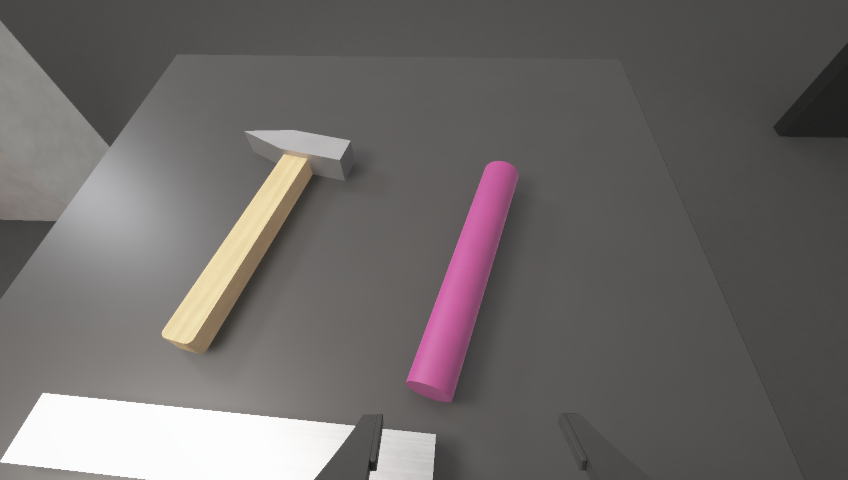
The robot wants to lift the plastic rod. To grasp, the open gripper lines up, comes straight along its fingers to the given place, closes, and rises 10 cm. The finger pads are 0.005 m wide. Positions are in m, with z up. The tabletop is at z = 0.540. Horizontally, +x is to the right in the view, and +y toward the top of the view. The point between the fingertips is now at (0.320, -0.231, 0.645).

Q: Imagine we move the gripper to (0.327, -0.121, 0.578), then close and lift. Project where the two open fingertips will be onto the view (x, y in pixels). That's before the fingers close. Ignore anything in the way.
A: (412, 257) and (508, 256)

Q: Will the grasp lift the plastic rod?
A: No.
